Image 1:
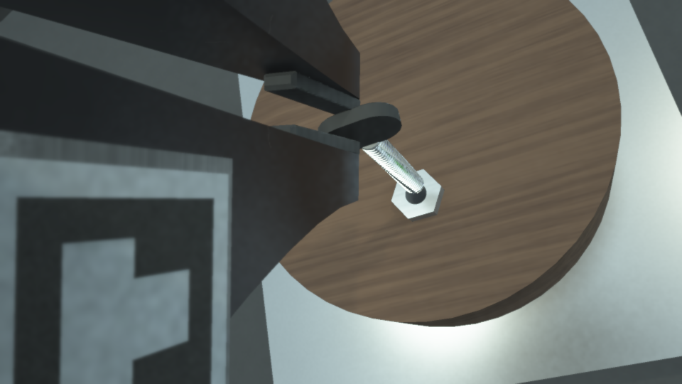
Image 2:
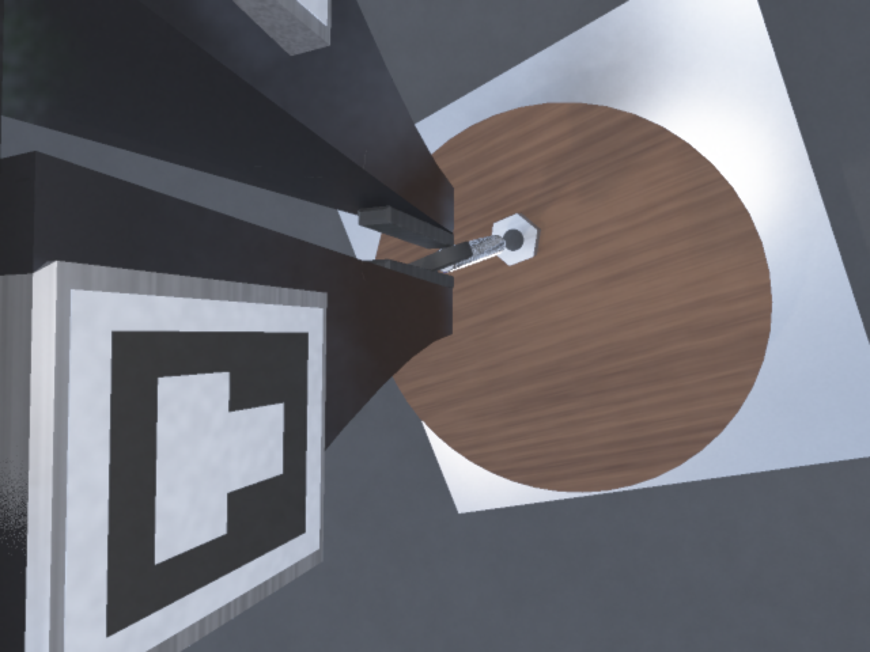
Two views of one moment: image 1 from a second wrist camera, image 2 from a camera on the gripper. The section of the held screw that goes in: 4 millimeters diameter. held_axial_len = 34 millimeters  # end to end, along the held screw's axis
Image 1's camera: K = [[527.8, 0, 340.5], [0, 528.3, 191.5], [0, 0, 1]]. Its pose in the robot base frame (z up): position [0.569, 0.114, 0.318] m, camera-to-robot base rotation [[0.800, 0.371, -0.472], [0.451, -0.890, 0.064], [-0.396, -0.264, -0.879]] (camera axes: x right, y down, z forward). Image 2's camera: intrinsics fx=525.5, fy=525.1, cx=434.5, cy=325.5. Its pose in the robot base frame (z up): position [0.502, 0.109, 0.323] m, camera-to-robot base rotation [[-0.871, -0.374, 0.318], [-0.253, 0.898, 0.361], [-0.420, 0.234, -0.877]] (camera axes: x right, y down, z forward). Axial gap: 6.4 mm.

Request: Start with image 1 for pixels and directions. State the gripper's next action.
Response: Shift the held screw 1.6 mm left. Then guide it straight in.
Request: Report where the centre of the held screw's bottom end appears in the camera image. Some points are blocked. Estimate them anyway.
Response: (414, 184)
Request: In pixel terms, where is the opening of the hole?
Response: (415, 193)
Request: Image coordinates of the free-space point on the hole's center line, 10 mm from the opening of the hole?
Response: (401, 180)
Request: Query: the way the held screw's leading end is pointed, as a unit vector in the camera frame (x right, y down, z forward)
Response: [0.40, 0.26, 0.88]
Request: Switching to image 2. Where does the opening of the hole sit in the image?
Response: (513, 240)
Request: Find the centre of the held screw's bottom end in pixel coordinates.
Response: (496, 244)
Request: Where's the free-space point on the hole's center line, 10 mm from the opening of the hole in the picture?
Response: (498, 244)
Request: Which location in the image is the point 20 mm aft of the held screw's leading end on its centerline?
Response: (458, 255)
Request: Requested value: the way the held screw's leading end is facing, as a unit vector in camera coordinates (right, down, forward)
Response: [0.42, -0.23, 0.88]
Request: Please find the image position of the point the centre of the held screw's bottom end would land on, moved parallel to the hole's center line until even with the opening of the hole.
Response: (506, 241)
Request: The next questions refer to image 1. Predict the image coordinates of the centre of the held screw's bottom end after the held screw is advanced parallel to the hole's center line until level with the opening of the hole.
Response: (423, 192)
